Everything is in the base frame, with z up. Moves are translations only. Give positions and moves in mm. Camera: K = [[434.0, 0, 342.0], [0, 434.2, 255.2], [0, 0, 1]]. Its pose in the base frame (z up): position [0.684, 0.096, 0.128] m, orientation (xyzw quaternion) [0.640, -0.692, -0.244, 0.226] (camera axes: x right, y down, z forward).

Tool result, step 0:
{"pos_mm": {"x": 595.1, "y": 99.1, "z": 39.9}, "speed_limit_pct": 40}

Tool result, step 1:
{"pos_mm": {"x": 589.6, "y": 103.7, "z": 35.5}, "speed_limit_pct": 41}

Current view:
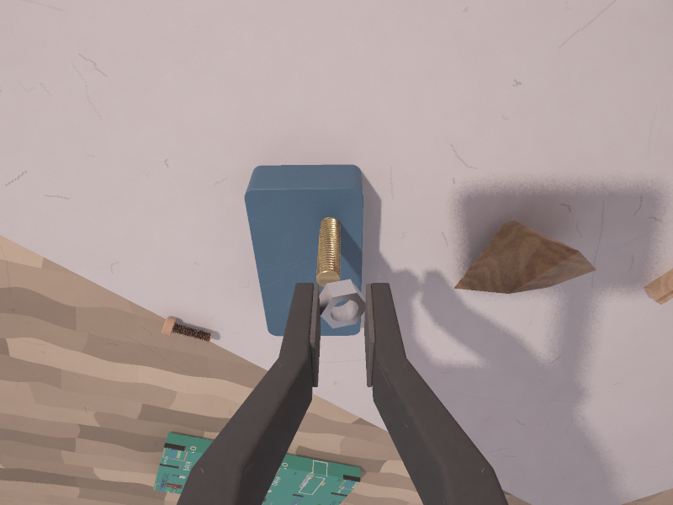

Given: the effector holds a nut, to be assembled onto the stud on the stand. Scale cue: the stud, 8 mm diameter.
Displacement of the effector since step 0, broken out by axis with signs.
{"x": -5.5, "y": 4.6, "z": -4.4}
